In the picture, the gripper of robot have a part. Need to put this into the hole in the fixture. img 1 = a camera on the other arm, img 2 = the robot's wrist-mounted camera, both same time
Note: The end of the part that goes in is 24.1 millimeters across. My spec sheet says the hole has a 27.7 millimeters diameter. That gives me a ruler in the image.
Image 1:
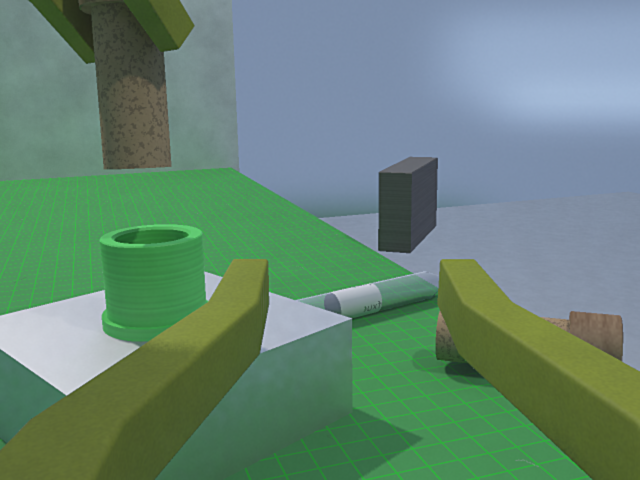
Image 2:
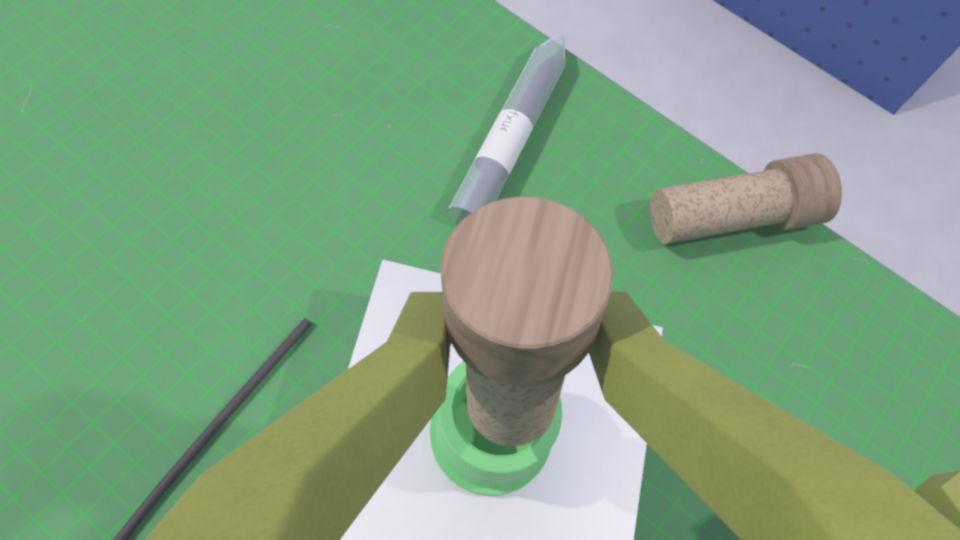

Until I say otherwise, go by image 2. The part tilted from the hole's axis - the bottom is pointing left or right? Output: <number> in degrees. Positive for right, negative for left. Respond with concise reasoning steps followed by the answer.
Bottom at (511, 402)
50 mm back along its center line: (520, 326)
If it were straight, that would be at (538, 343)
The difference has a component of 17.8 px left
At about 4.67 px/mm, that's 17.8 / 4.67 = 3.8 mm
Its top leans asin(3.8 / 50) = 4° that way, so its bottom points right
Answer: 4

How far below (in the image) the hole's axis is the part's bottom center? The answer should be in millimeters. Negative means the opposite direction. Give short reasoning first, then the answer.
Bottom at (511, 402), hole at (500, 409)
Gap along the axis ≈ 26.0 mm
Pushed straight in, it lands at (501, 423)
Its miss has a component of 14.6 px down in the image
Scale that way ≈ 3.28 px/mm
Offset = 14.6 / 3.28 = 4.5 mm
Answer: 4.5

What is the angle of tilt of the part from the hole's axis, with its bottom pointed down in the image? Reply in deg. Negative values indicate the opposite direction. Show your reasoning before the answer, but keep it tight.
Bottom at (511, 402)
50 mm back along its center line: (520, 326)
If it were straight, that would be at (538, 343)
The difference has a component of 17.5 px up in the image
At about 4.46 px/mm, that's 17.5 / 4.46 = 3.9 mm
Its top leans asin(3.9 / 50) = 4° that way, so its bottom points down in the image
Answer: 4
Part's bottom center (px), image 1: (138, 168)
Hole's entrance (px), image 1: (151, 234)
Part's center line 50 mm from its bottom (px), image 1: (127, 27)
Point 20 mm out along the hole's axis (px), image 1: (147, 182)
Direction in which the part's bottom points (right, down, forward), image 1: [0.04, 0.99, 0.13]
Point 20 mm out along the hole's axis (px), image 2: (508, 392)
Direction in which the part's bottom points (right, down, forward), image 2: [0.00, 0.48, 0.88]
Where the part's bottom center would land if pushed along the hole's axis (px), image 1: (143, 237)
